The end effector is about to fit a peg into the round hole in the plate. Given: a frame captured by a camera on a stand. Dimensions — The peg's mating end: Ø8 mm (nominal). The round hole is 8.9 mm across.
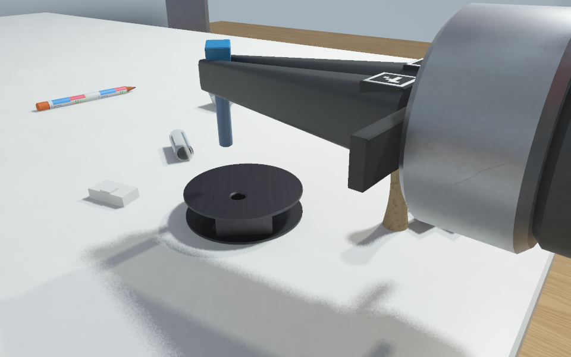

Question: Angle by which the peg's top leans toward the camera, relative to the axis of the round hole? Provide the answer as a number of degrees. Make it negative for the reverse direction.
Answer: 9

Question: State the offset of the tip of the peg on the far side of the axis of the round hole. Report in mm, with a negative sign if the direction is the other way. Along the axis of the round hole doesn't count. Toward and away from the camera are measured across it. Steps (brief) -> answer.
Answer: Lower end at (226, 144), round hole at (238, 195)
Gap along the axis ≈ 28.0 mm
Pushed straight in, it lands at (229, 186)
Its miss has a component of 9.5 px away from the camera
Scale that way ≈ 0.78 px/mm
Offset = 9.5 / 0.78 = 12.2 mm
Answer: 12.2

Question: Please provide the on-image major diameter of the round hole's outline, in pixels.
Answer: 15

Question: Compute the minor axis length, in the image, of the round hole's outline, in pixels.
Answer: 7

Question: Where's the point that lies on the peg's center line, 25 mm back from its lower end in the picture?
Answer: (222, 105)

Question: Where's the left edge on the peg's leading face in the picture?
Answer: (220, 144)

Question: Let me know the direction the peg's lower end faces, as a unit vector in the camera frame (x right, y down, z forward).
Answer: [0.00, 0.81, 0.58]

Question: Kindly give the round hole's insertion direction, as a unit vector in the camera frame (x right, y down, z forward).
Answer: [0.01, 0.90, 0.44]

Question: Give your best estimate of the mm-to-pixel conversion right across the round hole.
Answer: 1.7

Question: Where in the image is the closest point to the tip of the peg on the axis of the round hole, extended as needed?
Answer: (235, 151)

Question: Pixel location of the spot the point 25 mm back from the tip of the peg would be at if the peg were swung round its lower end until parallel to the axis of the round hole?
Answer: (223, 102)
